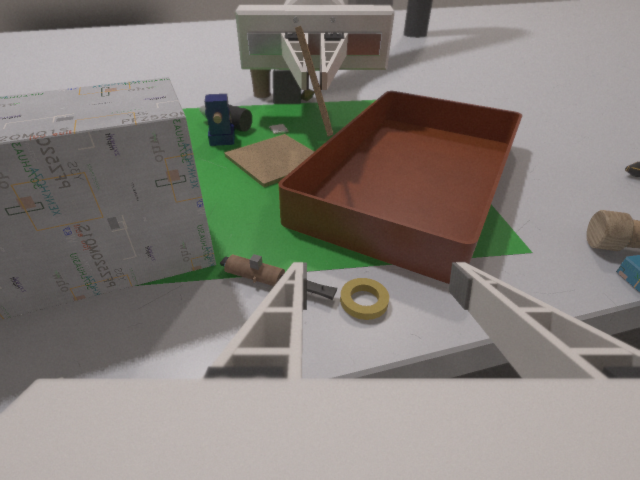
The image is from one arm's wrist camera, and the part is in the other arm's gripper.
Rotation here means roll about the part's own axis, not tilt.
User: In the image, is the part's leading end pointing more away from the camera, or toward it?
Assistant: Toward
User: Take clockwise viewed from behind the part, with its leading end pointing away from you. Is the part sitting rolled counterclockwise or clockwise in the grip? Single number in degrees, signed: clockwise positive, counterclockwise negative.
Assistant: 19
